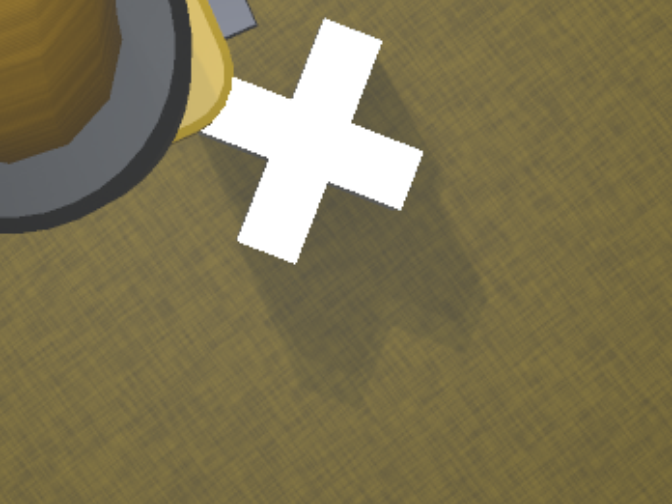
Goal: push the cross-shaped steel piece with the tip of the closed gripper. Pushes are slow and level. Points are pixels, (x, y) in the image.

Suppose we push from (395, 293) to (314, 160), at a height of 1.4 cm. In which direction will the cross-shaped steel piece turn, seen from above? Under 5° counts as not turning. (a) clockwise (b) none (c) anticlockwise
b
